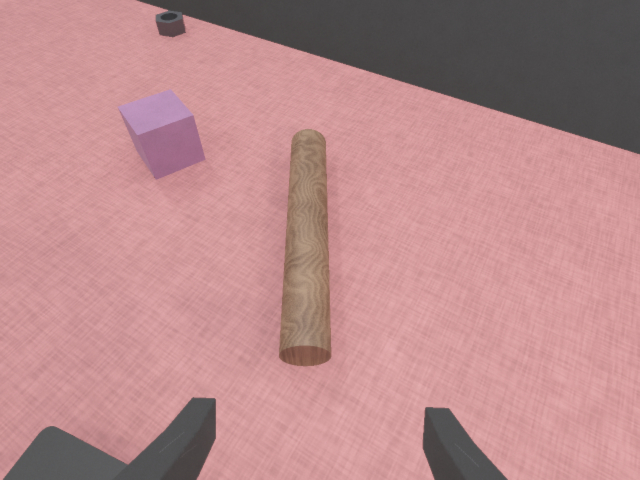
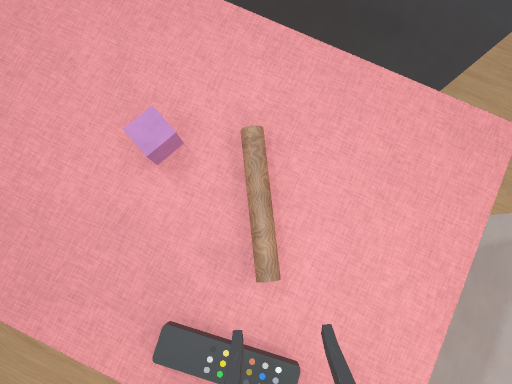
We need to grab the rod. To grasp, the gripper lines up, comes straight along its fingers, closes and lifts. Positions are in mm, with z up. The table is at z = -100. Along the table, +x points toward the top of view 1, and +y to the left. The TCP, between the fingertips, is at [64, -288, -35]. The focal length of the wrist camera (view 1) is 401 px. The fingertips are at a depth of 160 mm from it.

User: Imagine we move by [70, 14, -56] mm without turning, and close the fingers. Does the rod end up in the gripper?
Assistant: Yes.

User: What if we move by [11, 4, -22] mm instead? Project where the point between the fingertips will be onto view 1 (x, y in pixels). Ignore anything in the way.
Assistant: [311, 410]

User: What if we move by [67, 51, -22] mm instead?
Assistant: [225, 303]
